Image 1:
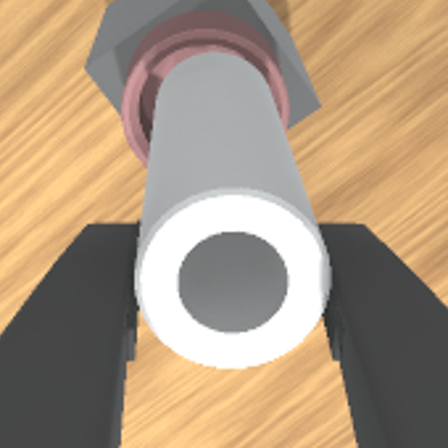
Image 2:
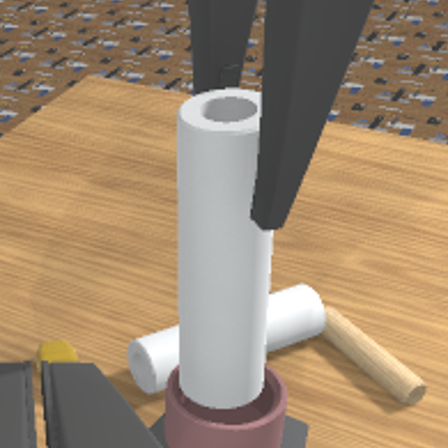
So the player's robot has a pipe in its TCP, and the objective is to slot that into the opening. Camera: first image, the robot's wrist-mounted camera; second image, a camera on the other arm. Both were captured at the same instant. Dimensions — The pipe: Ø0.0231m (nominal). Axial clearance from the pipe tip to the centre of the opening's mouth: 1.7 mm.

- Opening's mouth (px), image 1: (205, 112)
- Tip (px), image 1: (214, 110)
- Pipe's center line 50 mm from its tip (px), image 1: (223, 192)
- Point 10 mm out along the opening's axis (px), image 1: (206, 128)
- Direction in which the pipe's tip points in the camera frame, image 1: [0.00, -0.31, 0.95]
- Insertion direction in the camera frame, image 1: [0.00, -0.37, 0.93]
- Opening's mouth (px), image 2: (226, 388)
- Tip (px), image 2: (220, 380)
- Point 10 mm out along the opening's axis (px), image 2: (229, 360)
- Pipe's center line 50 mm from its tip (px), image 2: (225, 230)
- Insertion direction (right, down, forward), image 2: [0.07, 0.80, 0.60]
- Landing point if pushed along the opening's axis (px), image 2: (220, 385)
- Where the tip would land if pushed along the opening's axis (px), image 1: (214, 107)
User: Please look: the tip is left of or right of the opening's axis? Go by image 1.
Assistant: Right
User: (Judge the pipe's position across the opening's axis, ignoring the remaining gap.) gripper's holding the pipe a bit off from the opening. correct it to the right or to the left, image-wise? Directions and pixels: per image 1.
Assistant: to the left
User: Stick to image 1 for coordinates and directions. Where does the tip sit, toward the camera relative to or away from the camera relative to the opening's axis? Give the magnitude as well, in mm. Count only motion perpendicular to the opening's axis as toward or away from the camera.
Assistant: Toward, 1 mm
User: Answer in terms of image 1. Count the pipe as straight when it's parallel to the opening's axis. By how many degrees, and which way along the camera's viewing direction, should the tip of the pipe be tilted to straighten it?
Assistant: 3° toward the camera
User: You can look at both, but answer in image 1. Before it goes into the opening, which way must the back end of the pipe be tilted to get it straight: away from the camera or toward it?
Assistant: The back end must be tilted 3° away from the camera.
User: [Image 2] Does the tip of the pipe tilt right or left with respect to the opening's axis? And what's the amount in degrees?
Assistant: Right, 3 deg
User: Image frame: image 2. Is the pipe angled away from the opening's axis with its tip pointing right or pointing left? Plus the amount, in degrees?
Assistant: Right, 3 deg
